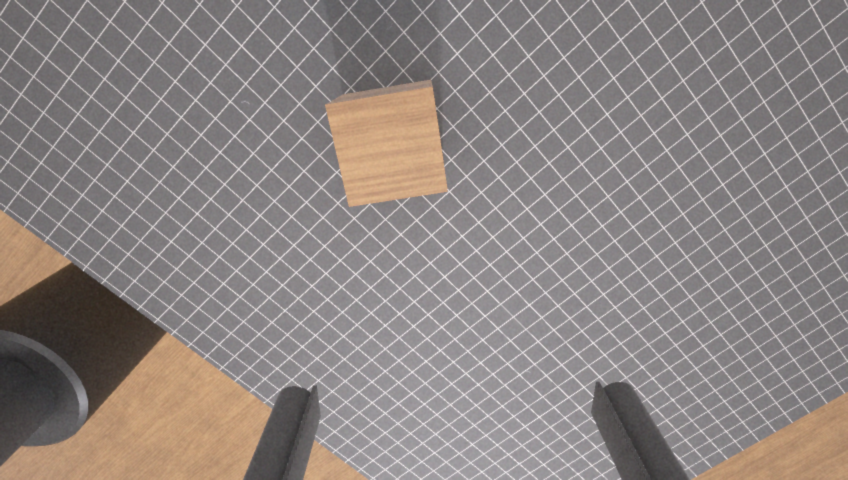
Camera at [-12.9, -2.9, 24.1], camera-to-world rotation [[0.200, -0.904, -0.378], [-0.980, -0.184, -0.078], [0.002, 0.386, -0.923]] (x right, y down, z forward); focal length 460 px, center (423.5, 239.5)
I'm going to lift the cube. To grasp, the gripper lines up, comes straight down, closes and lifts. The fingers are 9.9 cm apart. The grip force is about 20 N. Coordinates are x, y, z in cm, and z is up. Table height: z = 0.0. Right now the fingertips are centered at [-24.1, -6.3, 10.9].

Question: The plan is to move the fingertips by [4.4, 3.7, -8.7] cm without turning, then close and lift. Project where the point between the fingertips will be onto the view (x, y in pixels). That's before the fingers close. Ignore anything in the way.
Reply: [390, 194]

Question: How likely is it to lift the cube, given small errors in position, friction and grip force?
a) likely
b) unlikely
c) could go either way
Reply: c
